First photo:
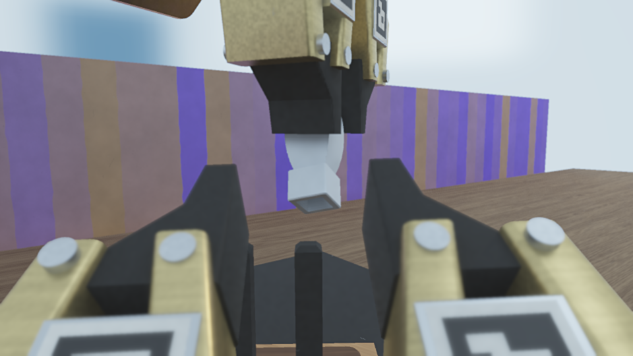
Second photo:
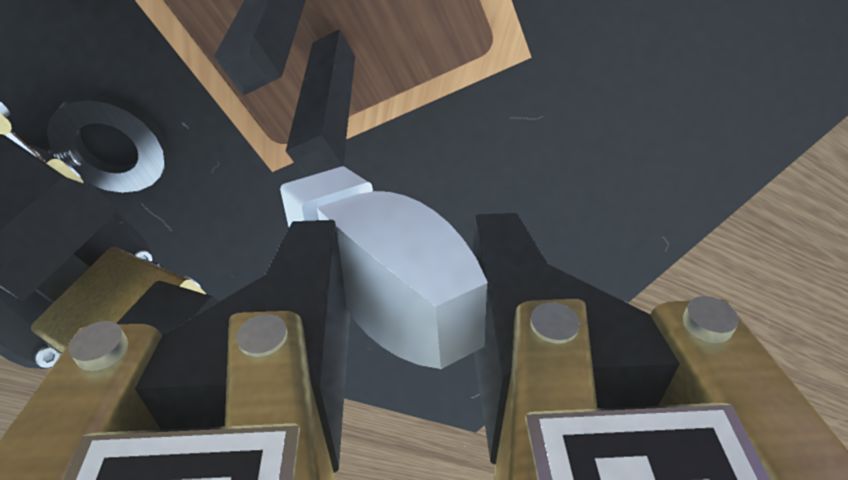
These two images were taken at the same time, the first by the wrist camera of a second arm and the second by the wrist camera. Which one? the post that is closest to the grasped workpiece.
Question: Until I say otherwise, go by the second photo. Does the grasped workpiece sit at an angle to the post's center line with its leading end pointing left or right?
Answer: Left
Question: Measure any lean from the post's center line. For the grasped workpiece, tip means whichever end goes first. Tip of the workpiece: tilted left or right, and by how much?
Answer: Left by 26°
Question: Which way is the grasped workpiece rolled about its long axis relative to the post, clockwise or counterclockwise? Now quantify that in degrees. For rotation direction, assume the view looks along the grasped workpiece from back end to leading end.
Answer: 25° clockwise
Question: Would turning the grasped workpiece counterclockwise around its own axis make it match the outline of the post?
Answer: Yes
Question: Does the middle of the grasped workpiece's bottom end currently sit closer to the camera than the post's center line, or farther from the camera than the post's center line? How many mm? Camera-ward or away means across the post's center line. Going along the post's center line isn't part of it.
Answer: 0.8 mm farther
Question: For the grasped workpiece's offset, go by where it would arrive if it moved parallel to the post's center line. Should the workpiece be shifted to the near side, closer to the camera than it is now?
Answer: Yes
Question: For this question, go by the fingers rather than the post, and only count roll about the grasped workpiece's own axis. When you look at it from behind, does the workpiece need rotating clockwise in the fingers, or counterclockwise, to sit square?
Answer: clockwise
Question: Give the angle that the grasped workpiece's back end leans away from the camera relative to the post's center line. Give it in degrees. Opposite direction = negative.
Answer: -22
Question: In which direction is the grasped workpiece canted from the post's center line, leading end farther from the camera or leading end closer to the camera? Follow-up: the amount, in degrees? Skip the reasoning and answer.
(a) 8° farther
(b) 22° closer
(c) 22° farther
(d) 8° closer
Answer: c
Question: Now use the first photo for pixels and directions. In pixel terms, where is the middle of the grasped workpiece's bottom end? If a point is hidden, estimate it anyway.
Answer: (314, 204)
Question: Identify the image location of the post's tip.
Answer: (308, 243)
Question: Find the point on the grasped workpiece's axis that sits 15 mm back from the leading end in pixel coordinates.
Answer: (314, 157)
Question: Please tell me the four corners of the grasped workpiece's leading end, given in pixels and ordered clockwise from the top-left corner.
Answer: (286, 200), (326, 193), (341, 208), (304, 214)
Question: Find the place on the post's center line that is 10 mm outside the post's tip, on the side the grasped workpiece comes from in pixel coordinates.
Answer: (307, 207)
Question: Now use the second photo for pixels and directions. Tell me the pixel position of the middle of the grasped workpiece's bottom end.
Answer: (319, 206)
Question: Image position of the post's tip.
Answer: (313, 163)
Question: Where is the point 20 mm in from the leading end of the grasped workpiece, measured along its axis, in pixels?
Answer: (378, 255)
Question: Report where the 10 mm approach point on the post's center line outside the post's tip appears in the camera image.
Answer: (307, 198)
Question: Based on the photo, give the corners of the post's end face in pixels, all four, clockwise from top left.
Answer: (296, 159), (317, 149), (331, 168), (310, 177)
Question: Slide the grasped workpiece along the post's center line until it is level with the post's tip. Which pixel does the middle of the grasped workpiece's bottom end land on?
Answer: (324, 169)
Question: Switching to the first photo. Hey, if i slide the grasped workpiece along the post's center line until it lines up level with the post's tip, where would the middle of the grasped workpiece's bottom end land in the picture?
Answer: (315, 242)
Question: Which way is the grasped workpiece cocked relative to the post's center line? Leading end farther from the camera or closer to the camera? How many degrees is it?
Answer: 34° closer
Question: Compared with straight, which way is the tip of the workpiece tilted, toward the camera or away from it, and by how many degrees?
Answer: Toward the camera, 34°
